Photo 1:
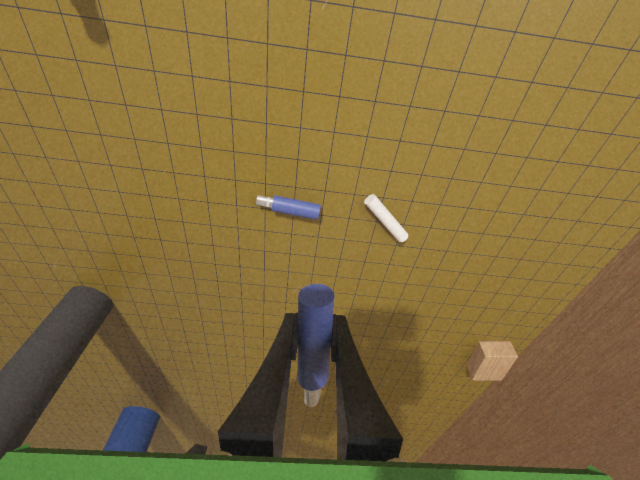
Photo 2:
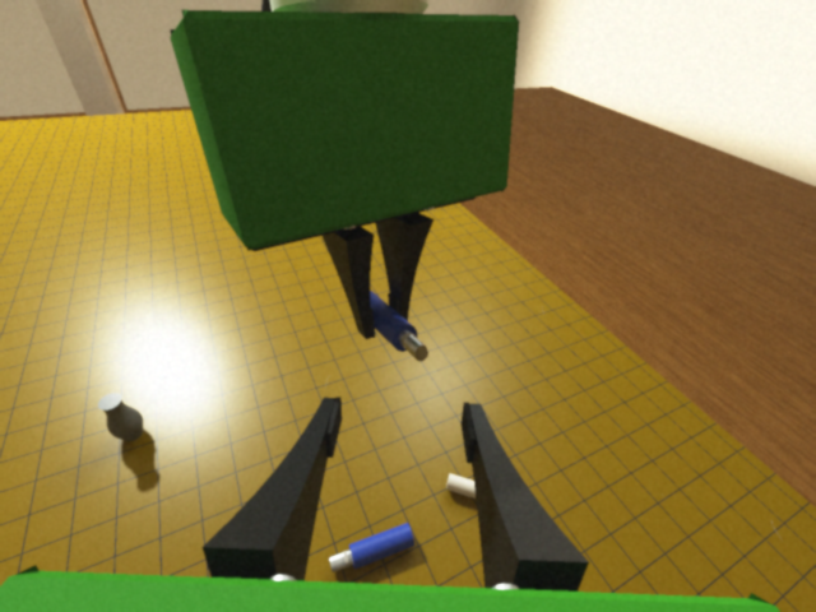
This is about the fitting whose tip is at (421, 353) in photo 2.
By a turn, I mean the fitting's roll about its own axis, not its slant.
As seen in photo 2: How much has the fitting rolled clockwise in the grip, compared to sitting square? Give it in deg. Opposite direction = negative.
-15.6
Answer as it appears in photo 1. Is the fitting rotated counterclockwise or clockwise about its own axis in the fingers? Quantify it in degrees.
Clockwise, 15.6°
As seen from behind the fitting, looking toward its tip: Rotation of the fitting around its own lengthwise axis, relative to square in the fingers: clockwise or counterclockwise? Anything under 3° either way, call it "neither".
Clockwise
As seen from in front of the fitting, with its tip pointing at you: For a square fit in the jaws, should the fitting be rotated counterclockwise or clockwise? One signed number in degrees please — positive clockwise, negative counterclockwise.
15.6
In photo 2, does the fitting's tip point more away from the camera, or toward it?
Toward
